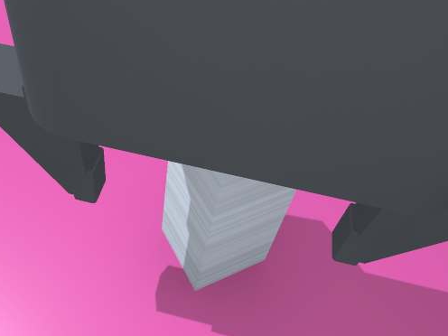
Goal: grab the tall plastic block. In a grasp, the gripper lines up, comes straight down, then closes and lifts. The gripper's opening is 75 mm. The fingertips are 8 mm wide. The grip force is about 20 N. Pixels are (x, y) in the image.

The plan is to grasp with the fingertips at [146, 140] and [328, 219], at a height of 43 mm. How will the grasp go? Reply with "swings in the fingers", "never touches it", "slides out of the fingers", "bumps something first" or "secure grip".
secure grip
